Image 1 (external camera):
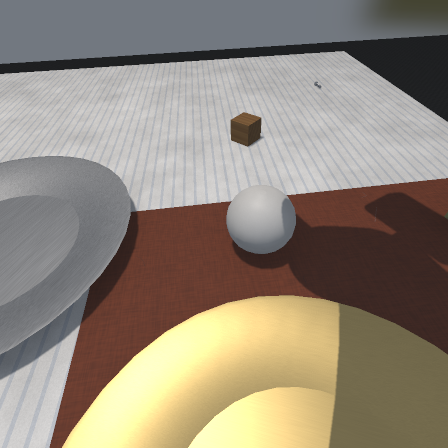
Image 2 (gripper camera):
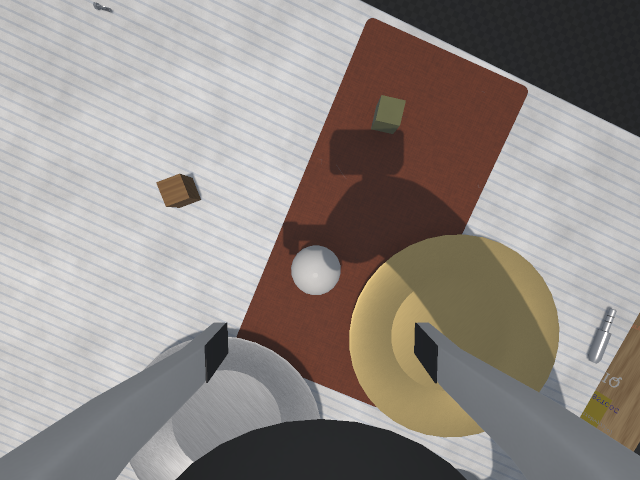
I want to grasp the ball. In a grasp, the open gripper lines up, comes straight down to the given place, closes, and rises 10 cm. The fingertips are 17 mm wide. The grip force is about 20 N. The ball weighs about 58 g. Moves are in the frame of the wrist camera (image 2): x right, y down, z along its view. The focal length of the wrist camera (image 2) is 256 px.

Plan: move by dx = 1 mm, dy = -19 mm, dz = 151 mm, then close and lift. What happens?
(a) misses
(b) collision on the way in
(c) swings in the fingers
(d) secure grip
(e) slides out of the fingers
d
